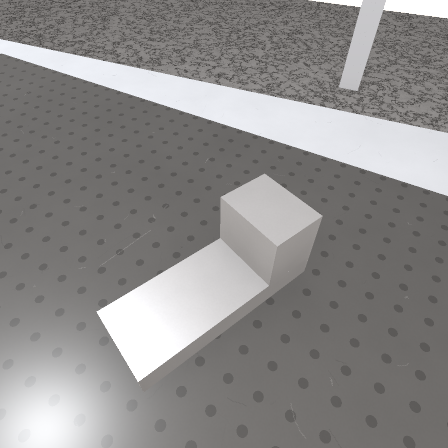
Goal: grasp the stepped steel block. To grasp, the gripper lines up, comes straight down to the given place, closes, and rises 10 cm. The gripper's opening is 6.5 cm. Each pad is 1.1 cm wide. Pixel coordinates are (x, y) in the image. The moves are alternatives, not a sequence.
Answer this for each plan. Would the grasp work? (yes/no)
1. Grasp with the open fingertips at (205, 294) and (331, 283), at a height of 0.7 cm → no
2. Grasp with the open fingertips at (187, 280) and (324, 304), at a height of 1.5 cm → no
